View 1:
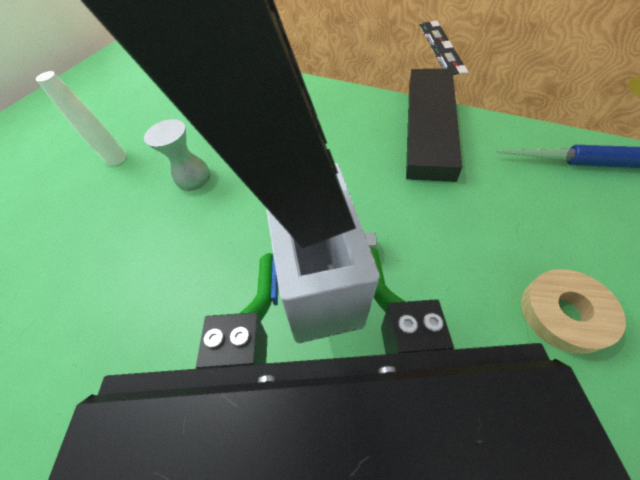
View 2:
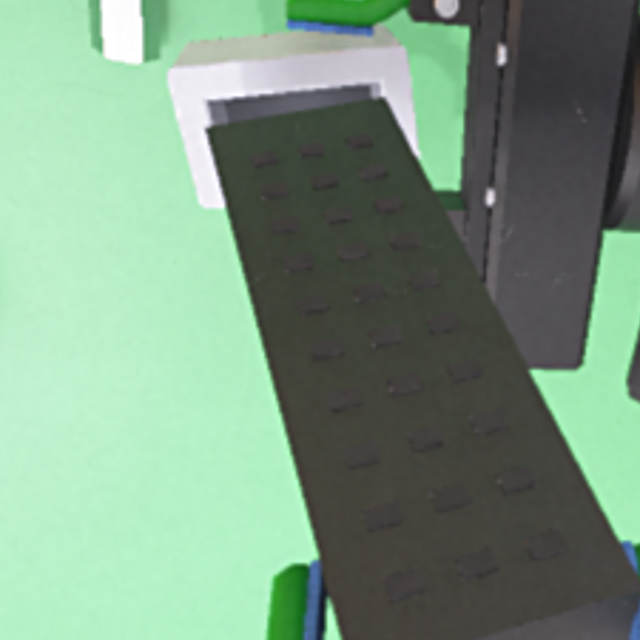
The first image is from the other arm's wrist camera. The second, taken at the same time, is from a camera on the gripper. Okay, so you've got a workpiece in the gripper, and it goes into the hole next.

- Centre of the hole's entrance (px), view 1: [313, 219]
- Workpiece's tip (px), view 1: [311, 183]
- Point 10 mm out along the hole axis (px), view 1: [312, 200]
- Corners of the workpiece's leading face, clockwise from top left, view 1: [275, 146], [319, 127], [356, 228], [302, 248]
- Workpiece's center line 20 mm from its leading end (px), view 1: [286, 136]
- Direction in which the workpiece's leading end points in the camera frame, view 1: [0.26, 0.38, 0.89]
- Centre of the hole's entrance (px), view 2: [301, 129]
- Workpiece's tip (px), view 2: [303, 145]
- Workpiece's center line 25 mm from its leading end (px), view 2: [327, 207]
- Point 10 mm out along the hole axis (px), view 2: [302, 138]
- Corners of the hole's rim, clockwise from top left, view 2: [206, 100], [380, 82], [390, 156], [224, 175]
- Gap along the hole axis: 17.7 mm
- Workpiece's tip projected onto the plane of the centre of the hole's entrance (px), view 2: [301, 128]
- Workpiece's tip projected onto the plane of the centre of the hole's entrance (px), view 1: [314, 219]
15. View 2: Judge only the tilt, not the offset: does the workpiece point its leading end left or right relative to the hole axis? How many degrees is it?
7.7° left
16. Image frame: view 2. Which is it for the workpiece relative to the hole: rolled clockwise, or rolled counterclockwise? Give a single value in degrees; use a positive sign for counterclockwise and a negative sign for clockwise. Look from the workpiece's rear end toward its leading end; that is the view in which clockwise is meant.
+1.2
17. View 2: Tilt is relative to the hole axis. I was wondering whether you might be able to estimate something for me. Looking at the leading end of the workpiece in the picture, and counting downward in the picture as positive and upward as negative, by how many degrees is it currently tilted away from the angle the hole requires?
-16.1°
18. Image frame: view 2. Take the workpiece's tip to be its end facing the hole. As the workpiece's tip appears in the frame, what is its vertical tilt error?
Tip tilted up
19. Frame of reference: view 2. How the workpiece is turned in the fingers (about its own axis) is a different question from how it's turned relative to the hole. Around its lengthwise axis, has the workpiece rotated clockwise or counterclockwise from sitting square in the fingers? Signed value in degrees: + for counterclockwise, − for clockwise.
-0.1
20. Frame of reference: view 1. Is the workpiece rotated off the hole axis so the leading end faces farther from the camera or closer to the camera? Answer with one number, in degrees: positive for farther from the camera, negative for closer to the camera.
+9.5
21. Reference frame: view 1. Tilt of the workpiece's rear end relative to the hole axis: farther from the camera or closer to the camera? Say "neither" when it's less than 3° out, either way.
Closer
